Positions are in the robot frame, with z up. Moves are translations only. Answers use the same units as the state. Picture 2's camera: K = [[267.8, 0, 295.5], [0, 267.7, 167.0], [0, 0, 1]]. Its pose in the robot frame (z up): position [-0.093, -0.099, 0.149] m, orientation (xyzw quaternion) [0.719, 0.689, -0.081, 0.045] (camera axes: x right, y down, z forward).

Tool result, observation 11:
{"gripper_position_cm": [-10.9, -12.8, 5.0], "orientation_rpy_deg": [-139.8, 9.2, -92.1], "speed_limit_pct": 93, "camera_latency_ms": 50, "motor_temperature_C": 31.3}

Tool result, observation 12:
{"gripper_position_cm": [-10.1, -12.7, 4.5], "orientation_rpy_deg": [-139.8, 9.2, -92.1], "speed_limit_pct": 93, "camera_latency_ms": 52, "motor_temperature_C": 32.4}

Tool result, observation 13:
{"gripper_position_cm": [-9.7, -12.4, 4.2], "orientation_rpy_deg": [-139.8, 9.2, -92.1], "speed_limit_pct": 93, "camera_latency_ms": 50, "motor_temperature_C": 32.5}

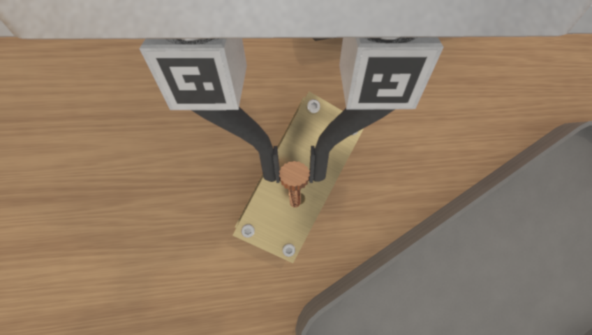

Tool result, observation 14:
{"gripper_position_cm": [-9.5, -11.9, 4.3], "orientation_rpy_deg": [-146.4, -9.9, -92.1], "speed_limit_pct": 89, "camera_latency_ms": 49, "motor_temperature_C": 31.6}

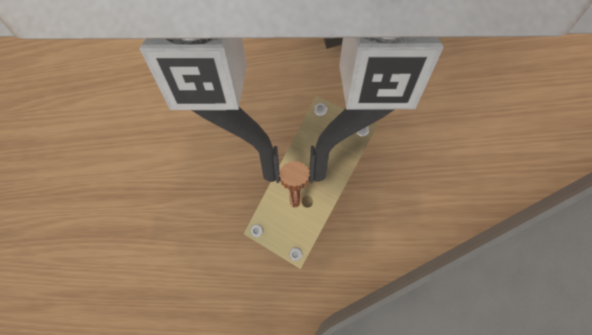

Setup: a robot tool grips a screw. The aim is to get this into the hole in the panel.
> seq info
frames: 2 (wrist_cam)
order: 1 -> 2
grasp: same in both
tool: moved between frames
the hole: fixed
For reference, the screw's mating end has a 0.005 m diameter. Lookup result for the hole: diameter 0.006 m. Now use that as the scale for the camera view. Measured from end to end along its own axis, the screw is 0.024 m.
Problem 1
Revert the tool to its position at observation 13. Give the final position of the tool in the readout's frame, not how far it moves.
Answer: [-9.7, -12.4, 4.2]
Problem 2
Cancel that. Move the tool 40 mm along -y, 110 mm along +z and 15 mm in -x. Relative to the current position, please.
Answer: [-1.5, -4.0, 11.0]
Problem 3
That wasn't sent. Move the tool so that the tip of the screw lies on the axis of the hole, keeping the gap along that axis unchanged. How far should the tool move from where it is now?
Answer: [0.0, 0.4, 0.0]
